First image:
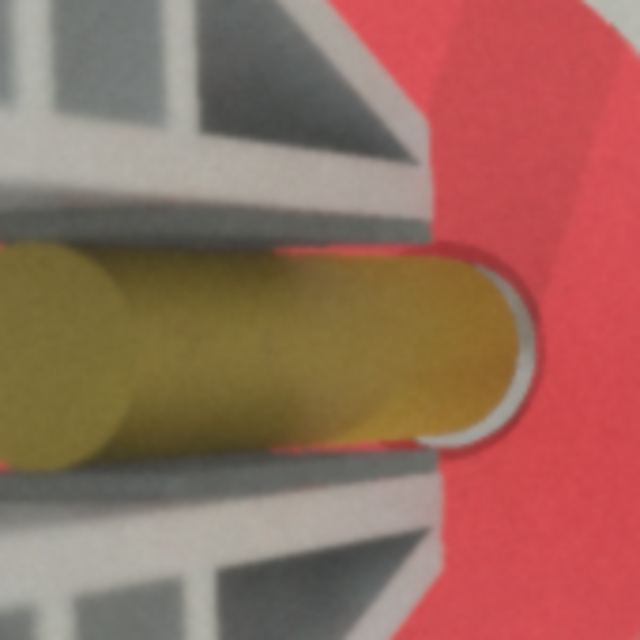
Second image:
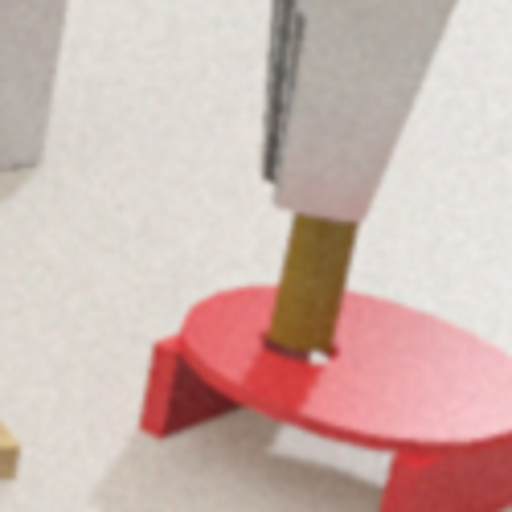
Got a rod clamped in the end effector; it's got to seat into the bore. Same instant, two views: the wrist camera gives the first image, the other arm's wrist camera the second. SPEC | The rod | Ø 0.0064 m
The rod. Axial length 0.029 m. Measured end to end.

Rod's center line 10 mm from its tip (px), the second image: (320, 244)
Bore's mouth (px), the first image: (440, 351)
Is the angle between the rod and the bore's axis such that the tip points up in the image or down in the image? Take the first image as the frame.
Up
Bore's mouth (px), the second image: (298, 344)
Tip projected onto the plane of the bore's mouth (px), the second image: (298, 345)
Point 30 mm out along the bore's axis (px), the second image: (357, 61)
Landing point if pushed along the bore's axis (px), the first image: (441, 348)
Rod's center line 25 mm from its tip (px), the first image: (98, 355)
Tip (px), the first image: (436, 346)
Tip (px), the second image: (299, 340)
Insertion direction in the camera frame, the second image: [-0.08, 0.91, 0.40]
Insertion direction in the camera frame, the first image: [0.26, 0.05, 0.96]
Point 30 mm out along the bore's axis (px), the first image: (54, 228)
